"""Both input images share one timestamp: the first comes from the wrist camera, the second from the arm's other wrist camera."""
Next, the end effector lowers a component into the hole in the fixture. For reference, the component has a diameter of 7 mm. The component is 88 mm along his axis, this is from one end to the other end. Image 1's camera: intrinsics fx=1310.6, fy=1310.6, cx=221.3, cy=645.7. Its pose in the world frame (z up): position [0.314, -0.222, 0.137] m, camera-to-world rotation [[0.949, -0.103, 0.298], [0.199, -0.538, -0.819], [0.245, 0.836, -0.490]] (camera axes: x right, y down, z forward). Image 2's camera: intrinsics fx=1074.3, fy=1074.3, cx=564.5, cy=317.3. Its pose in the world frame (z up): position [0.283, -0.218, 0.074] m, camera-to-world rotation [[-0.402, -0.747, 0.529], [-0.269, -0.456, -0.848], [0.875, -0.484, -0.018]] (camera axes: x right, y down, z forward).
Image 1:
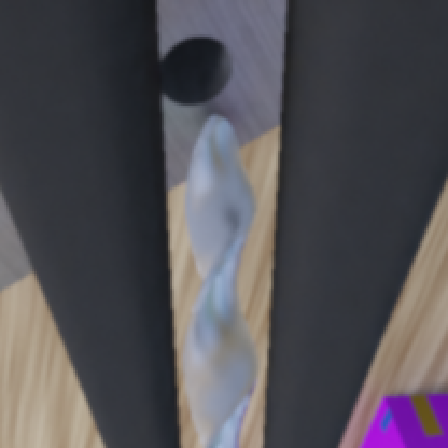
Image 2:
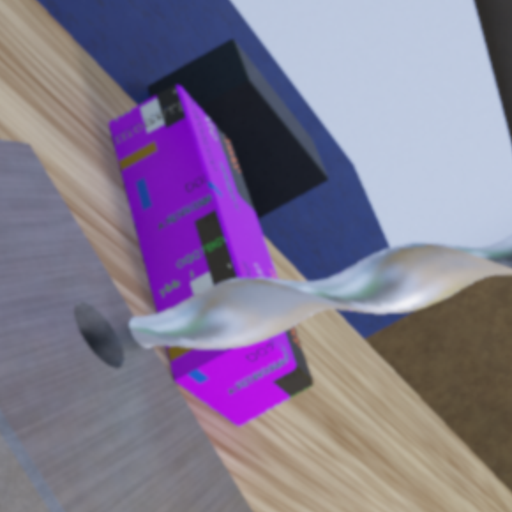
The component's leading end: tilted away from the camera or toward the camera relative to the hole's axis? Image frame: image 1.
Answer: toward

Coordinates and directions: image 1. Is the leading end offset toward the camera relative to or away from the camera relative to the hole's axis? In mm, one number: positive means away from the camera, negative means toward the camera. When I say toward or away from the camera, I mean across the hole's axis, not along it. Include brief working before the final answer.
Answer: Image 1: leading end at (221, 140), hole at (195, 71)
Image 2: leading end at (142, 332), hole at (99, 334)
Let g be the gap along the axis, d the offset away from image 1's camera, and s the offset to the right in image 1
s ≈ 0.0 mm
In image 1 it looks 6.6 mm out along the axis: 0.61 g + 0.79 d = 6.6
In image 2 it looks 3.5 mm out along the axis: 0.93 g + 0.36 d + 0.09 s = 3.5
Solving: g = 0.8 mm, d = 7.8 mm
So: +7.8

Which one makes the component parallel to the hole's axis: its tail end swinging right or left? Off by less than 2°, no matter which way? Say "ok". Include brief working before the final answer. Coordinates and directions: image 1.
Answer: Leading end at (221, 140)
30 mm back along its center line: (221, 412)
If it were straight, that would be at (307, 366)
The difference has a component of 97.9 px left
At about 11.45 px/mm, that's 97.9 / 11.45 = 8.6 mm
Its tail end leans asin(8.6 / 30) = 17° that way, so its leading end points right
So: right

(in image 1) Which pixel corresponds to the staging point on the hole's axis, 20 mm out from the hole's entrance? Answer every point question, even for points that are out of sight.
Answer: (250, 218)

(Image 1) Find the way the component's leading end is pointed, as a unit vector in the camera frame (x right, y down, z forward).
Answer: [0.00, -0.94, 0.34]

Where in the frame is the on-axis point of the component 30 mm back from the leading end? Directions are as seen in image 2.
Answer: (432, 272)

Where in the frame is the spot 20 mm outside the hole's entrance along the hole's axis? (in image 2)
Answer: (283, 232)

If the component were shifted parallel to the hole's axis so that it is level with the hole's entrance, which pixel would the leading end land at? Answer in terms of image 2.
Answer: (135, 336)

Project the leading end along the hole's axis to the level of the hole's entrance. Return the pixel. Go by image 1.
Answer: (219, 135)
